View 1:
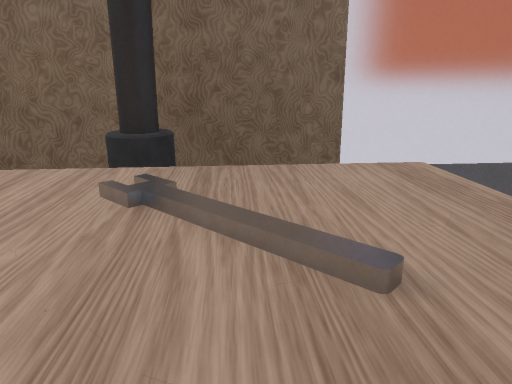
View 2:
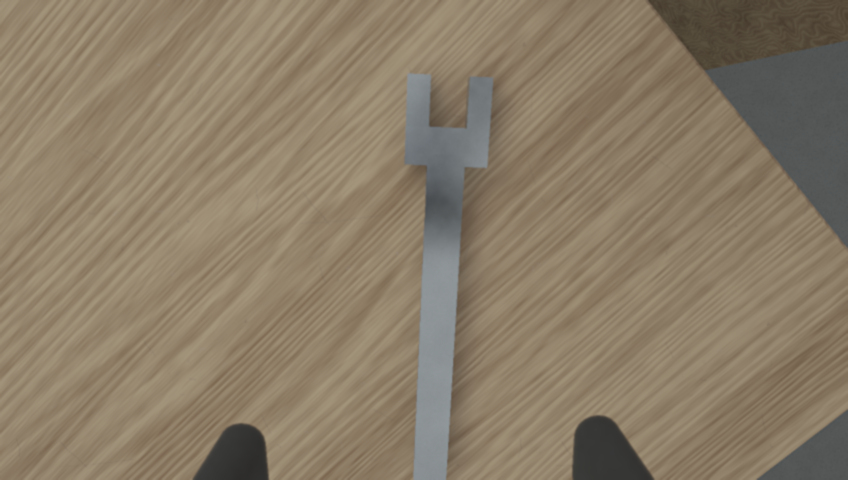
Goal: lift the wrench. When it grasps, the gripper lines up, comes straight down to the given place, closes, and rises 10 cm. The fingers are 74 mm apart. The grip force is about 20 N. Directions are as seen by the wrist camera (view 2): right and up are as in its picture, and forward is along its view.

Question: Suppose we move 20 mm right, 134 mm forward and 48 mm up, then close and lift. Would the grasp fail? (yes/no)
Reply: no

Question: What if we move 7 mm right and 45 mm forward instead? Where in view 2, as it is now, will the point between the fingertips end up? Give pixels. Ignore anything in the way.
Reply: [443, 397]

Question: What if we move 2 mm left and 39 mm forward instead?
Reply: [414, 402]

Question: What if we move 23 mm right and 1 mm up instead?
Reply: [513, 449]

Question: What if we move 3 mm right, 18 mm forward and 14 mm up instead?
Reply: [432, 377]

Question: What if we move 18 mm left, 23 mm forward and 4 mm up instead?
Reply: [359, 406]
